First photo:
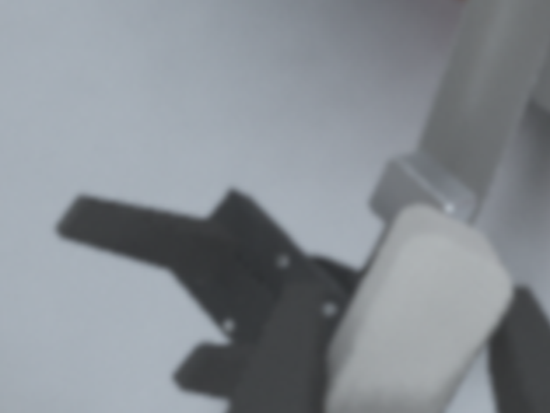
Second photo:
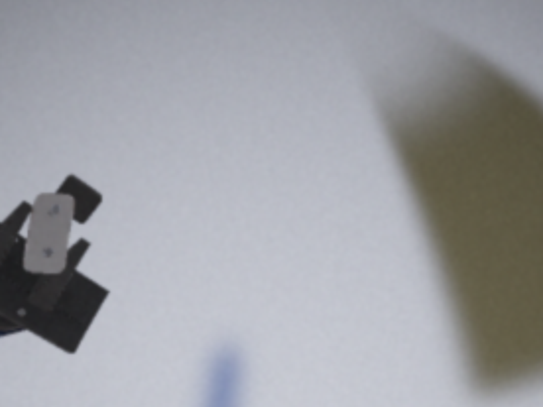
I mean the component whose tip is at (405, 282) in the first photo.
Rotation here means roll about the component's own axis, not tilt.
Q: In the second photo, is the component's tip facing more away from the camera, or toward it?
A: Toward

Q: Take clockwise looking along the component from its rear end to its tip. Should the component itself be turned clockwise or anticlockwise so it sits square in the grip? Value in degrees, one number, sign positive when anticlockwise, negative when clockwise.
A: +27

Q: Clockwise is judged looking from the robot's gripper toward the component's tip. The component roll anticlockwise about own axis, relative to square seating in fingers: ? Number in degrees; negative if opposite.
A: -27
